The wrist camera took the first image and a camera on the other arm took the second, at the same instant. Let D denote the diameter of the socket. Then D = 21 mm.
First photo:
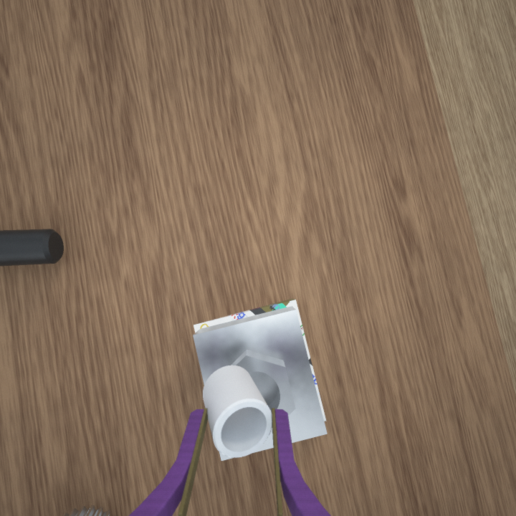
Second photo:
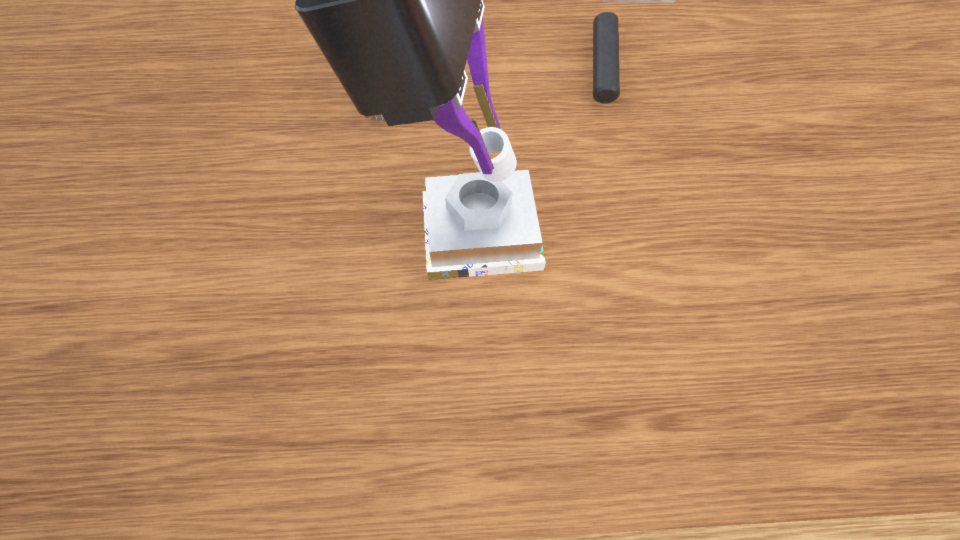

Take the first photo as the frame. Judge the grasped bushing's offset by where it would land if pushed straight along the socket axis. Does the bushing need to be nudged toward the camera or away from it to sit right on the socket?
Away from it

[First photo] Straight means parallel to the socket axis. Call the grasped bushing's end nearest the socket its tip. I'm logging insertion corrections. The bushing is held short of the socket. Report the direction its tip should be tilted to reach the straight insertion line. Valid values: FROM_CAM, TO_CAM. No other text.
FROM_CAM

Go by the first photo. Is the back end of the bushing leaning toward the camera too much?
No

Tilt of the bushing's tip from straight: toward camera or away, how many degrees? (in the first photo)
Toward, 8.3°

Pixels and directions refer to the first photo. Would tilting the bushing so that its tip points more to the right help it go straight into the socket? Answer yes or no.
yes

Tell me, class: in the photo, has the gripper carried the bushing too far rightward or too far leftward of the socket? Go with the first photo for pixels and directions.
It has carried it too far leftward.

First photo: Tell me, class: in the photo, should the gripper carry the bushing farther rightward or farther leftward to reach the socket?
It should carry it farther rightward.
